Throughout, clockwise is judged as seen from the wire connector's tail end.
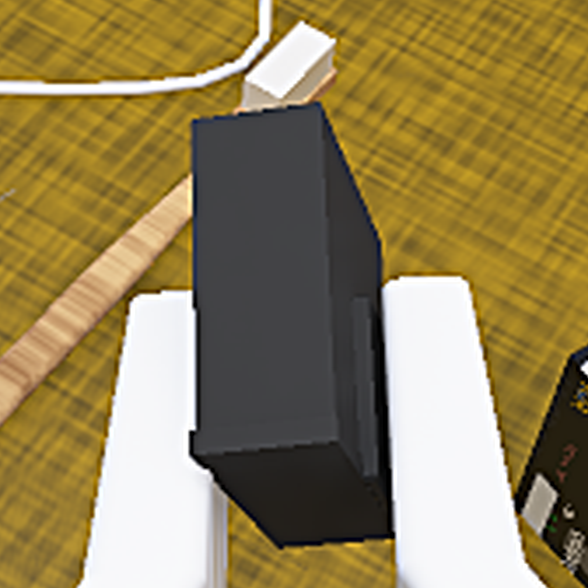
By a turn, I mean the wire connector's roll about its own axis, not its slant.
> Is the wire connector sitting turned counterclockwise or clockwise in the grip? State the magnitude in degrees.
counterclockwise, 8°
